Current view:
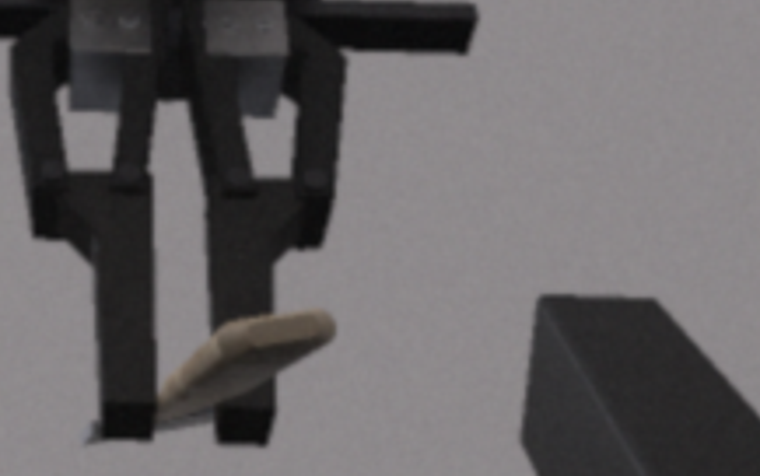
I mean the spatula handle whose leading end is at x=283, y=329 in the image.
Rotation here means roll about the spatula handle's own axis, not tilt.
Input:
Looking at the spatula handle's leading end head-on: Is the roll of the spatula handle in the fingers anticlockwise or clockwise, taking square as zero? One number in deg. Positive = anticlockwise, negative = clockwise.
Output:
+12
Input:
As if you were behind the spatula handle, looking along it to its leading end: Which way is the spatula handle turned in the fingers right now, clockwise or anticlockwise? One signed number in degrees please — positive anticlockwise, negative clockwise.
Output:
-12
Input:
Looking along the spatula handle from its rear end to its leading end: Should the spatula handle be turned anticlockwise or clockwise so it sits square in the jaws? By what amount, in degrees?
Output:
12° anticlockwise
